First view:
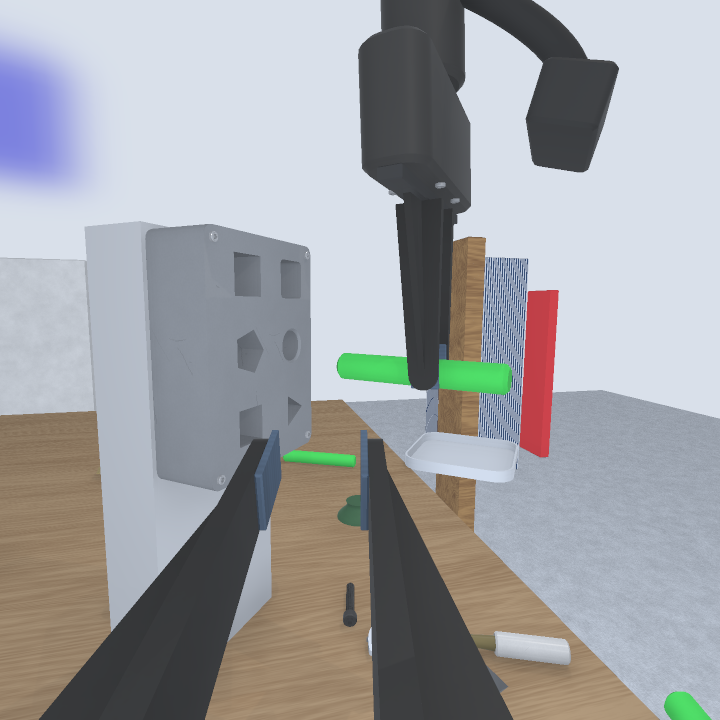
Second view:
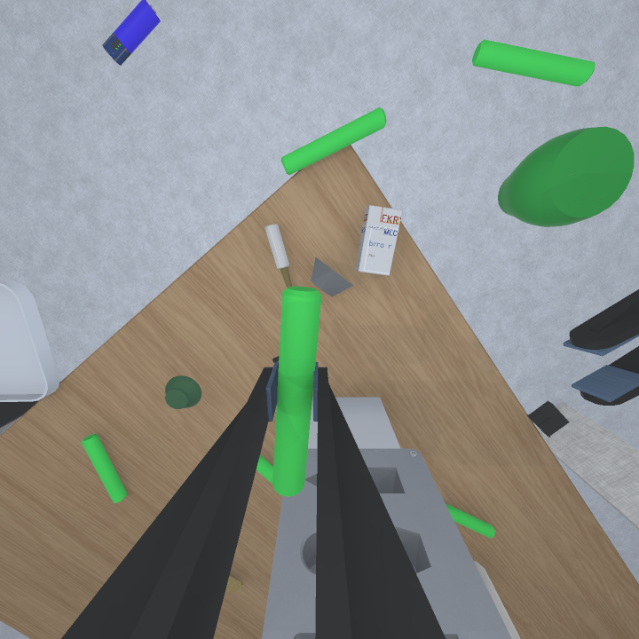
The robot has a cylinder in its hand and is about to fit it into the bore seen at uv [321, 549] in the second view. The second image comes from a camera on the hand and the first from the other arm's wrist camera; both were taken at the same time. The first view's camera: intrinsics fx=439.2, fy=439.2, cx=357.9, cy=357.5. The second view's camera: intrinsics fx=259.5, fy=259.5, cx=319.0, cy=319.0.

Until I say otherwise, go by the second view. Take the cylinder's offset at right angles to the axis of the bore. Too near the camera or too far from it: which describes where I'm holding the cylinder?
Too far from it.
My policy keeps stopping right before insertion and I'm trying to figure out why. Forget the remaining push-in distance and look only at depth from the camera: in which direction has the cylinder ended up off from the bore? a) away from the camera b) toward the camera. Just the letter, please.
a
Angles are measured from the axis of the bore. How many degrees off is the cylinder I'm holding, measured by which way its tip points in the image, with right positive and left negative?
-5°
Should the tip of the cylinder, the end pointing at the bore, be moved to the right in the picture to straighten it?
Yes
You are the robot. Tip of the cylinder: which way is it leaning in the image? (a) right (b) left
b
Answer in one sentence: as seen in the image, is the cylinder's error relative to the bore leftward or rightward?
Its error is leftward.
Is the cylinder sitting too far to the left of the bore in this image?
Yes
